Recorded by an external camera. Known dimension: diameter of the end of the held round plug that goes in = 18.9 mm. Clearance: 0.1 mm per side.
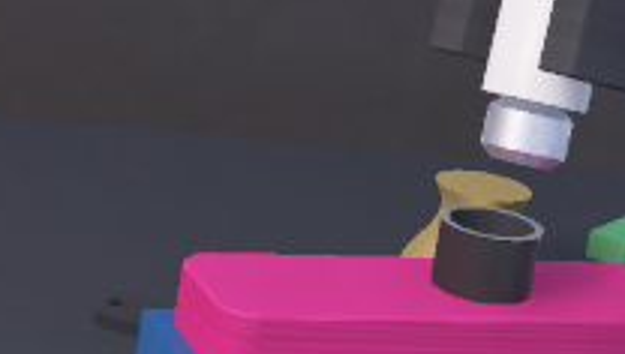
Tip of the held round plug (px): (519, 163)
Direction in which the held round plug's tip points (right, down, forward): [-0.23, 0.97, 0.02]
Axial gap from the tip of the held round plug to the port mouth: 13.4 mm
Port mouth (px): (492, 222)
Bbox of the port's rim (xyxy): [449, 208, 534, 237]
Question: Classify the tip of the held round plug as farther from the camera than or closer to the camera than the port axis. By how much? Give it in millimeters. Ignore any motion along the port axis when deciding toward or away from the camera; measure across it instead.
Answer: Hard to tell from this view: probably between 2.0 mm farther and 12.0 mm farther. I'd look again from closer, or from another side.
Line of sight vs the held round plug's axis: 89°
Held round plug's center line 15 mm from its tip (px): (534, 97)
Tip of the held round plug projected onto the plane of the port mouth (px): (508, 220)
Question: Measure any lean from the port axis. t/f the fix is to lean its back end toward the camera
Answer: true
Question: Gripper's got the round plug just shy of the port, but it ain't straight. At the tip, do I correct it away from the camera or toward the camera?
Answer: Away
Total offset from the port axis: 5.1 mm
